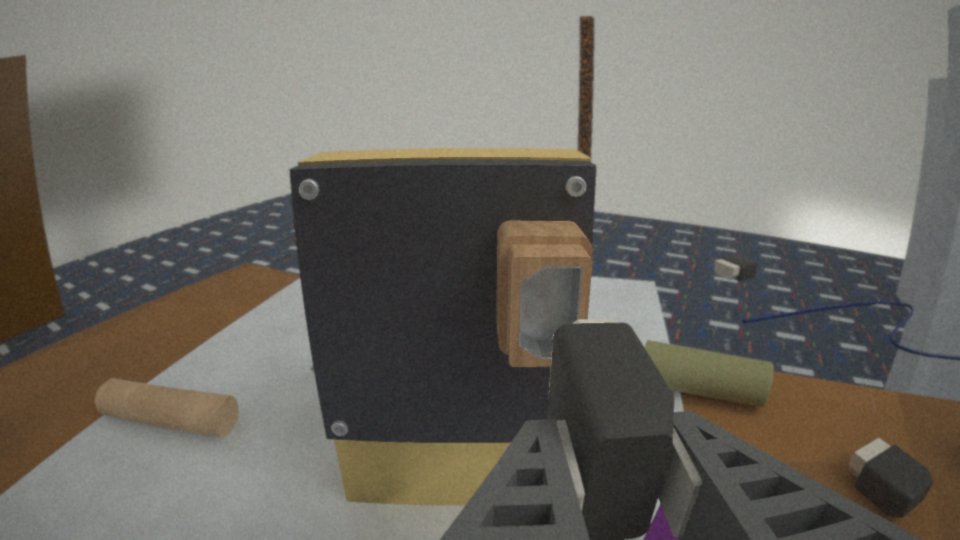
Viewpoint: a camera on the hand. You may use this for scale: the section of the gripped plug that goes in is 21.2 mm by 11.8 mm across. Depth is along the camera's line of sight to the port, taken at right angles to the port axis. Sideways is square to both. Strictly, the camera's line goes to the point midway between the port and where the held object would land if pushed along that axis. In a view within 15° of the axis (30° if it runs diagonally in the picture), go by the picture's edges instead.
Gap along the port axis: 16.1 mm

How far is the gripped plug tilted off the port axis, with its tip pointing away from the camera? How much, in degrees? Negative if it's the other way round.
0

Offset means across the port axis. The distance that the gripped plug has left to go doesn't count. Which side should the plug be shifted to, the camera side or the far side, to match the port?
The camera side, 5.4 mm.
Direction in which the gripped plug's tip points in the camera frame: [-0.01, -0.34, 0.94]
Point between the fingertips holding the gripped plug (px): (607,444)
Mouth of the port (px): (549,314)
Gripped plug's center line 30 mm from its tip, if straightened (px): (614,465)

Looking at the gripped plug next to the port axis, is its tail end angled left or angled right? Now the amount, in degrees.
0 degrees
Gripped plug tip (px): (579,366)
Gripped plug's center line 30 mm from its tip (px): (614,465)
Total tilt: 0 degrees
